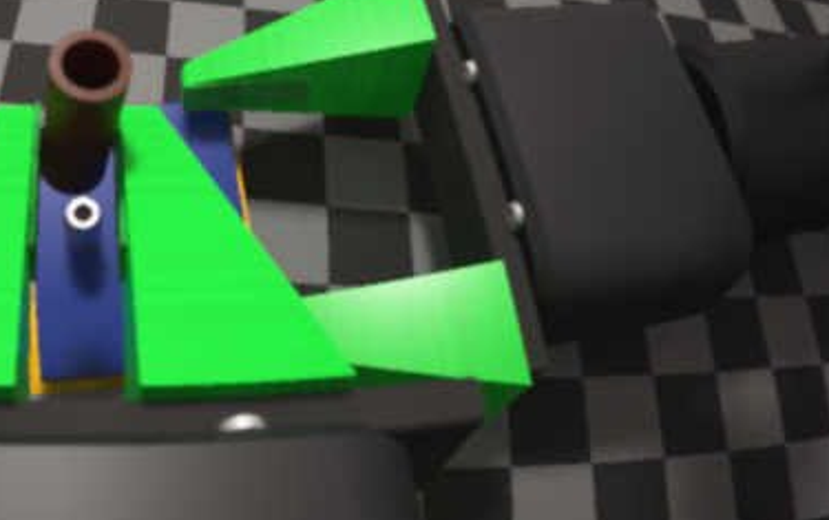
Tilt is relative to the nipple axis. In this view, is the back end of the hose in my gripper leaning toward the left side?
No

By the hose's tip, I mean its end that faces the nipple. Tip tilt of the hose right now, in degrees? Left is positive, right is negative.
+4.7°

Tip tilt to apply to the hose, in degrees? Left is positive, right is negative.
-4.7°

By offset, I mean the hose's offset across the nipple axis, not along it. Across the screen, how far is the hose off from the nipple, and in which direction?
1.9 mm to the left

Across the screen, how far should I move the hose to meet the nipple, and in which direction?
1.9 mm to the right

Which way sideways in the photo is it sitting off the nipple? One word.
left

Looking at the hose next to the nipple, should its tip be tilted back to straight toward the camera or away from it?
Its tip should be tilted back away from the camera.

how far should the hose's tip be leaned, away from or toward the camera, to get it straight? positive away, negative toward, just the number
+1.9°
